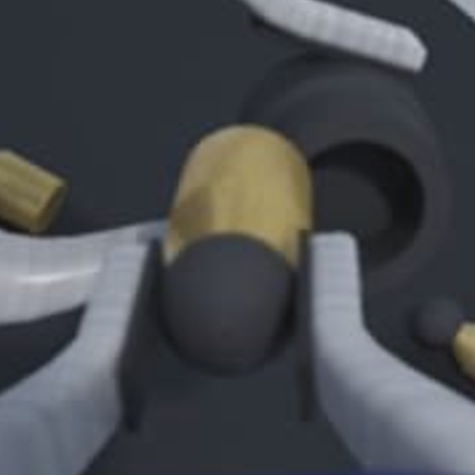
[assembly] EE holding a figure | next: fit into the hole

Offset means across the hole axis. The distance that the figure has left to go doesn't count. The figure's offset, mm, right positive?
-12 mm

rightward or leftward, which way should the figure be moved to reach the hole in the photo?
rightward

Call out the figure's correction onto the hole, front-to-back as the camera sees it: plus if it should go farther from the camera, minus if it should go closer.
+7 mm

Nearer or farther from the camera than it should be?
nearer
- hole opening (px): (355, 208)
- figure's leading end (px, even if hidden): (246, 186)
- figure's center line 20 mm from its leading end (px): (236, 256)
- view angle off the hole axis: 24.3°
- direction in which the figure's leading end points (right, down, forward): [-0.03, -0.41, 0.91]
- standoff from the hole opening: 1 mm
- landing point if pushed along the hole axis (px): (245, 183)
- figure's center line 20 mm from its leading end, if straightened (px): (258, 253)
